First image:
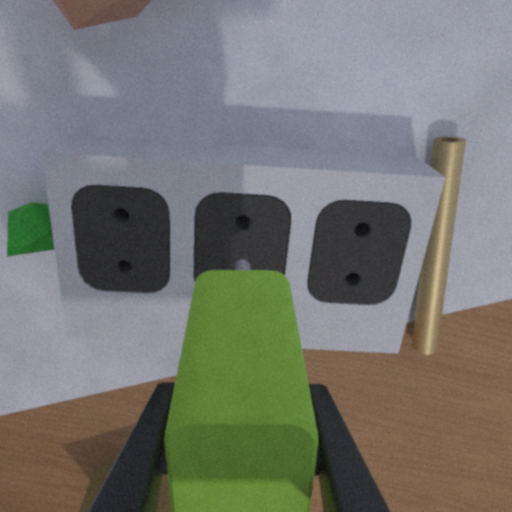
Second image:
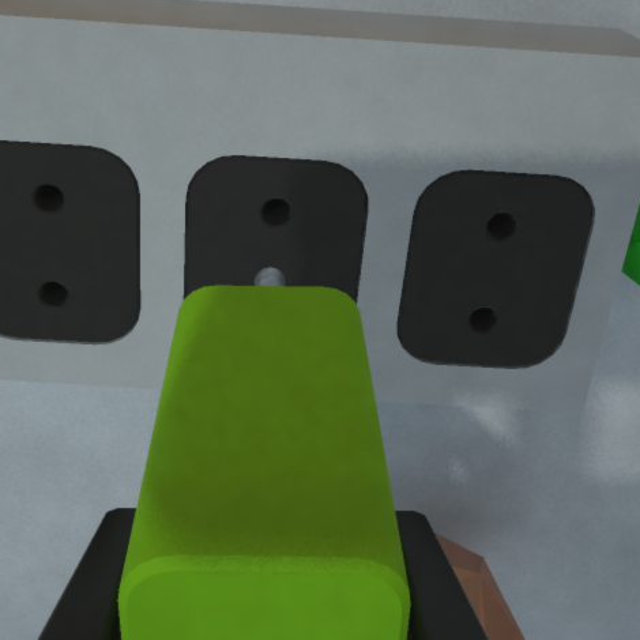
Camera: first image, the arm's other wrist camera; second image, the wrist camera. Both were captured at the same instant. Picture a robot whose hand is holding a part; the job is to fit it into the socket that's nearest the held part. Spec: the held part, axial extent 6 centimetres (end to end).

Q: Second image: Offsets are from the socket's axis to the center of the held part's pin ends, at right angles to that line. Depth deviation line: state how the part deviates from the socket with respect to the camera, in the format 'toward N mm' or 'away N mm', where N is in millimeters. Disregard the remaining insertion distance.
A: toward 1 mm
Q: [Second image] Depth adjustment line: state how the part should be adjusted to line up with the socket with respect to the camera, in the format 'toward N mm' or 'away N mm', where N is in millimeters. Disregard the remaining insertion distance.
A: away 1 mm
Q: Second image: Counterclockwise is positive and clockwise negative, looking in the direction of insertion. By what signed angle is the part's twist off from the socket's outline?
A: +3°
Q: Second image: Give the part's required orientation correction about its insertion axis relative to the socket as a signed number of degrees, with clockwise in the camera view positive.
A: 3°
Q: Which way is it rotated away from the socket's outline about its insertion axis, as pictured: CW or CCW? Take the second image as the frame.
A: CCW
